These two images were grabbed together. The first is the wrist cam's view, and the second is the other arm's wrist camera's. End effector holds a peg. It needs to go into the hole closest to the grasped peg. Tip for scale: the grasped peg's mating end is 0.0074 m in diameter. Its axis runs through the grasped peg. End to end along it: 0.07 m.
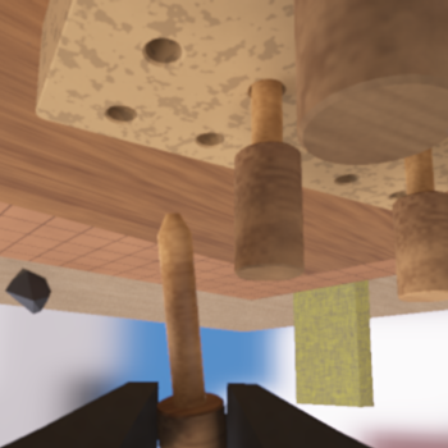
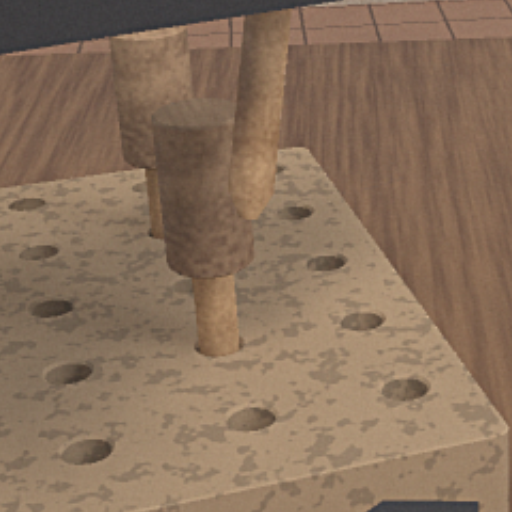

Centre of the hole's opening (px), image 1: (163, 53)
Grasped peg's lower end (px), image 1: (172, 213)
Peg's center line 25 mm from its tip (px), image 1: (183, 329)
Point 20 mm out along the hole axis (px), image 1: (161, 139)
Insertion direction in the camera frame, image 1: [0.02, -0.98, 0.18]
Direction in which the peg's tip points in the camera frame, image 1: [-0.09, -0.99, -0.12]
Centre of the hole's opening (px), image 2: (251, 416)
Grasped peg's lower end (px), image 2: (248, 218)
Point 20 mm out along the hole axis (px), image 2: (241, 311)
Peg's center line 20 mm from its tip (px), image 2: (260, 95)
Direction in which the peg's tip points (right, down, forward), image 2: [-0.12, 0.98, 0.13]
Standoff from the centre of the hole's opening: 34 mm
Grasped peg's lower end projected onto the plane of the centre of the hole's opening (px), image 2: (263, 400)
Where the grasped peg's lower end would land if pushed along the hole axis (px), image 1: (176, 68)
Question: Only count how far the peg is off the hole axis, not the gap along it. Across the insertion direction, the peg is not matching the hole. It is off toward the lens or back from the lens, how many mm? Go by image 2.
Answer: Back from the lens, 5 mm.
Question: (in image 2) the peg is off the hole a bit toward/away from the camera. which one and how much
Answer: away, 5 mm
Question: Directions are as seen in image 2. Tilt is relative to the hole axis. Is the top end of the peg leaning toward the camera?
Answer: No
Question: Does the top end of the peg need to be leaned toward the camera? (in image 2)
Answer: Yes
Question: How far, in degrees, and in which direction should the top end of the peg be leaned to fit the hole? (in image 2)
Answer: 10.1° to the left
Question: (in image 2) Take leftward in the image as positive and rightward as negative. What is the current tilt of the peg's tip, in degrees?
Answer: 10.1°
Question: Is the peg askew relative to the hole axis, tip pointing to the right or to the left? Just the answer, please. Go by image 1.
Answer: Left
